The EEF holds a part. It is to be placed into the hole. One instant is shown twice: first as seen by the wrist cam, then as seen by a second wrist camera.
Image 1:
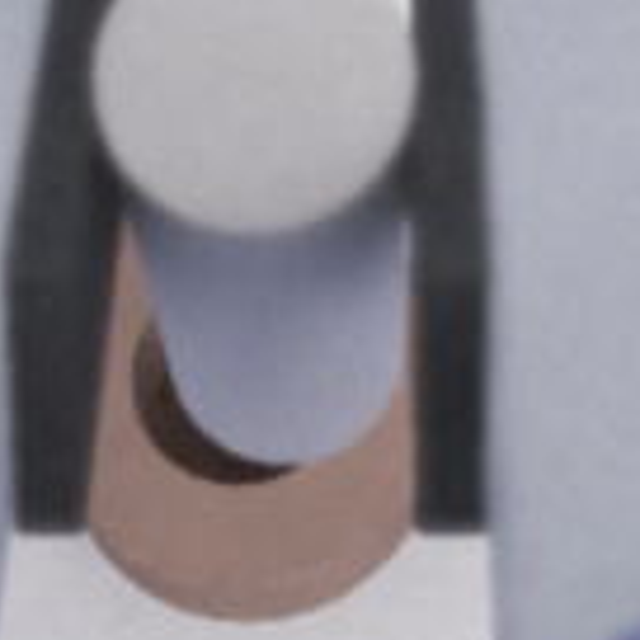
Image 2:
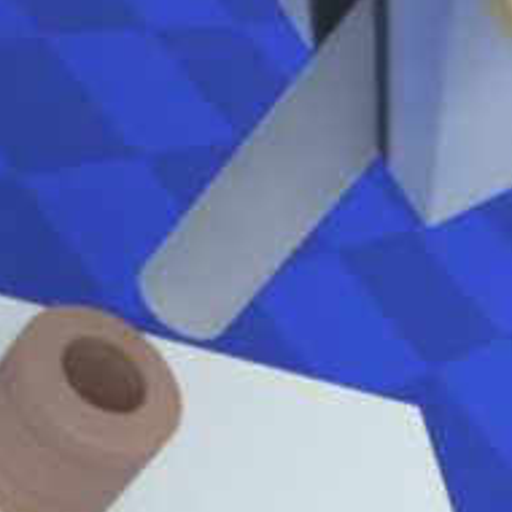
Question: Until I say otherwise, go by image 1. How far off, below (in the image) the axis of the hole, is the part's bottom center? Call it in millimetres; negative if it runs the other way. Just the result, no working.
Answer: 2
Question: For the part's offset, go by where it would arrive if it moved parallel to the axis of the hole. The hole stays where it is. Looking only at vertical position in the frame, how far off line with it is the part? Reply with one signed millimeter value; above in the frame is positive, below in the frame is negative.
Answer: -2 mm
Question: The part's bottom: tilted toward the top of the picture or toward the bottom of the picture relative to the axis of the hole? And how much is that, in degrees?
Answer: Down, 1 degree
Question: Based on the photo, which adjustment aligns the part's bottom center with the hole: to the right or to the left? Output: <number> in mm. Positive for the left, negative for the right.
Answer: 3
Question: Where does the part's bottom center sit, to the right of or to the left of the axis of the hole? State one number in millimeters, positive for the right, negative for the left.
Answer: 3
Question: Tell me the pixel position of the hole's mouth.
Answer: [239, 376]
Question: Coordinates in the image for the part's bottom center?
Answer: [286, 346]
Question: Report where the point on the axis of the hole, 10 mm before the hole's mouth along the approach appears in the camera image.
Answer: [231, 340]
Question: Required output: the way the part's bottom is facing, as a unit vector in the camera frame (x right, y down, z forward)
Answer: [0.00, 0.36, 0.93]
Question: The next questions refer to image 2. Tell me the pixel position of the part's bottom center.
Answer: [182, 299]
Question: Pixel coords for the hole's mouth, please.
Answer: [104, 374]
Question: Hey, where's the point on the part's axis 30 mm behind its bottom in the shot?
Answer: [350, 101]
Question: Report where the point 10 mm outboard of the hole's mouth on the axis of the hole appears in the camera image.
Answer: [149, 319]
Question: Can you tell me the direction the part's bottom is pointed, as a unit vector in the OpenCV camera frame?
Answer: [-0.60, 0.63, 0.49]
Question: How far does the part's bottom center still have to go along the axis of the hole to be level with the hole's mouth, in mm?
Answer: 17 mm
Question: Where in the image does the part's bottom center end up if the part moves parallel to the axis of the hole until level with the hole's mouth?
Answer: [104, 395]
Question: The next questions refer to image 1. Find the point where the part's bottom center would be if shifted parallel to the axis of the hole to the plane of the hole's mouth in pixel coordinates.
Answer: [293, 406]
